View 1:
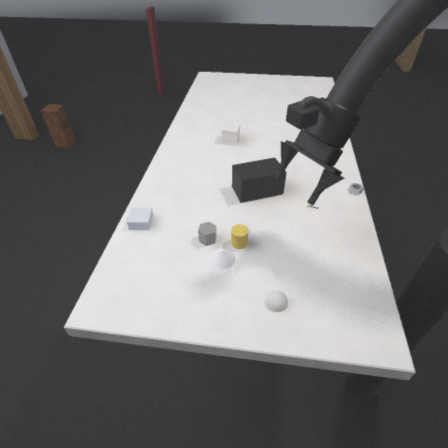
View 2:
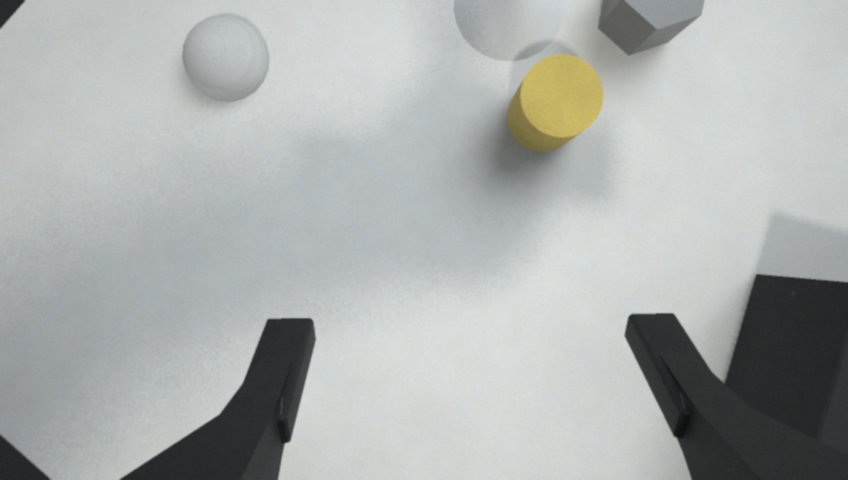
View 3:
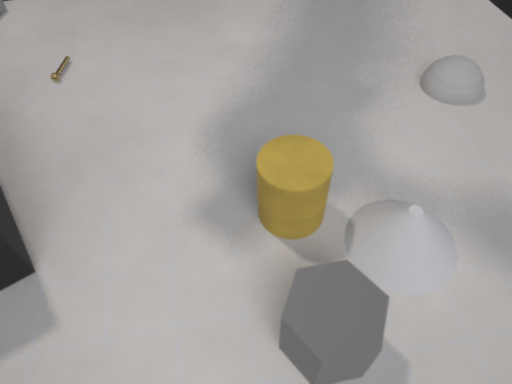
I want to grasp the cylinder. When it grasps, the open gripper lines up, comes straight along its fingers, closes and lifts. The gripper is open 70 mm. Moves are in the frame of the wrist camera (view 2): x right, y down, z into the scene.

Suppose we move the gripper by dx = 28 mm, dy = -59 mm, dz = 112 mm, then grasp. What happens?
A finger catches its edge, and pushes it aside.
